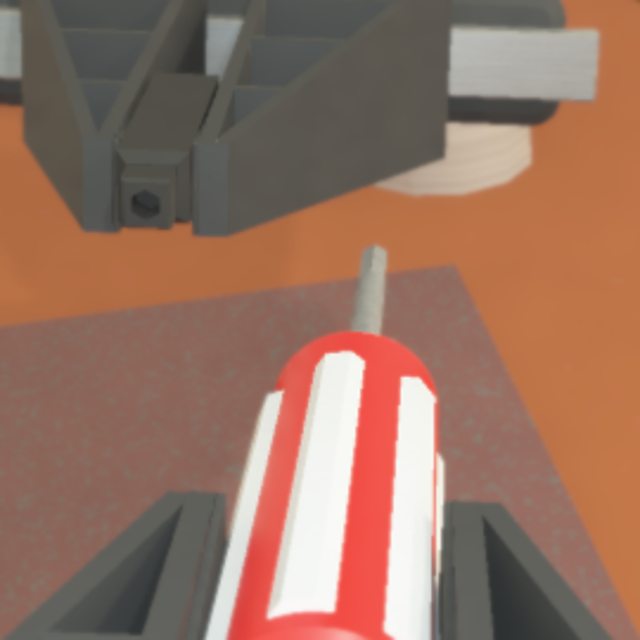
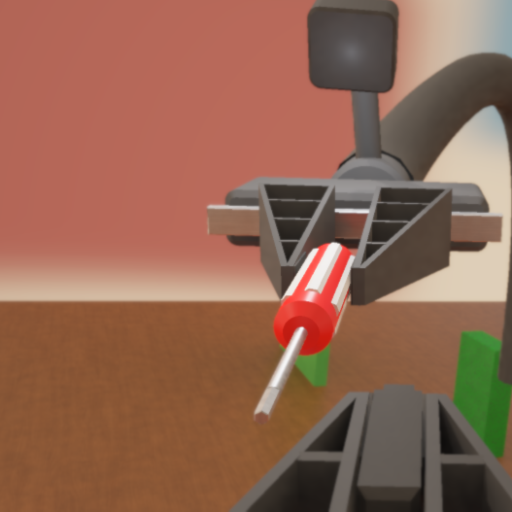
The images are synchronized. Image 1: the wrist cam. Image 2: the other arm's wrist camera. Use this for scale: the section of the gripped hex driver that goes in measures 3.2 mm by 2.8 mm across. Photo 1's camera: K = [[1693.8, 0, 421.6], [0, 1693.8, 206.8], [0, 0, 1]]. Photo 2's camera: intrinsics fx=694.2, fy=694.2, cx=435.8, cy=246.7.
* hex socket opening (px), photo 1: [145, 204]
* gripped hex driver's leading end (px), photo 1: [374, 256]
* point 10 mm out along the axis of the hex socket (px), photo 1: [131, 236]
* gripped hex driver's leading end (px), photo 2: [261, 417]
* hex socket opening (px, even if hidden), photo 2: [399, 398]
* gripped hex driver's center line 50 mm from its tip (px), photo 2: [307, 319]
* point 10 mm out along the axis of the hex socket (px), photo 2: [401, 378]
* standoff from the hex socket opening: 0.9 mm
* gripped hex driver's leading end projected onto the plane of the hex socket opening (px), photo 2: [259, 420]
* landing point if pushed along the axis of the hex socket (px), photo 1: [374, 253]
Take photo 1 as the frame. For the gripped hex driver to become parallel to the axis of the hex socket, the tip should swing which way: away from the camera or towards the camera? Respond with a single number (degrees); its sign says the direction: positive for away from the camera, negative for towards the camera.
-3.7
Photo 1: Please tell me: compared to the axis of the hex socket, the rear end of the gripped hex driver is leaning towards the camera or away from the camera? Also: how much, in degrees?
towards, 3.7°
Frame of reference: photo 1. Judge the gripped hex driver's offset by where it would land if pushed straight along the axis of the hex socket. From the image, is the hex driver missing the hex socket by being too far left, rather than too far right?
No
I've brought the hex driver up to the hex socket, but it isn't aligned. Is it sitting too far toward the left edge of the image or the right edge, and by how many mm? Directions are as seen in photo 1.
The right edge, 27.8 mm
